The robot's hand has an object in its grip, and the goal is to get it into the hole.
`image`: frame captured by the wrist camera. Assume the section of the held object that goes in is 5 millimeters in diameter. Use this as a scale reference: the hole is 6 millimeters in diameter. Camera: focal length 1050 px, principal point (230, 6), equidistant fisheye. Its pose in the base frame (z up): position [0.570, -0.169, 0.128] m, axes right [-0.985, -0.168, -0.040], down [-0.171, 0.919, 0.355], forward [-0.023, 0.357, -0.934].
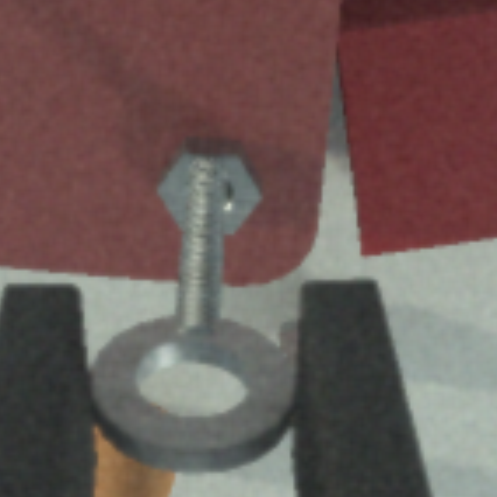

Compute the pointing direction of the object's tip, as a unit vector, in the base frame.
[0.03, -0.02, -1.00]
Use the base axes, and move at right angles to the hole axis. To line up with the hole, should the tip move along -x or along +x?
-x
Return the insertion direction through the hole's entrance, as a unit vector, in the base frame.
[0.00, 0.00, -1.00]
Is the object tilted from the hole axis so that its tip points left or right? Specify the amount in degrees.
left, 1 degree
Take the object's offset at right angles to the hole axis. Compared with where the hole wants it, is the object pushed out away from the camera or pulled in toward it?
Pulled in
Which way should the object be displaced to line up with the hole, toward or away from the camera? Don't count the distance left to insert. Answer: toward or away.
away
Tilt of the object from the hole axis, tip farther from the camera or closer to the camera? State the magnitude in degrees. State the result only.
closer, 1 degree
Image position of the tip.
(208, 171)
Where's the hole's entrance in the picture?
(209, 194)
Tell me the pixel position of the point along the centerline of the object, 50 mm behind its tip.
(188, 449)
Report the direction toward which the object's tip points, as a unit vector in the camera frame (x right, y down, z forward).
[0.02, -0.38, 0.93]
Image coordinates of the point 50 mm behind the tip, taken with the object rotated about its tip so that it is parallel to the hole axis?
(176, 439)
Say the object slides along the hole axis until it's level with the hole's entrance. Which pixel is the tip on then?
(208, 170)
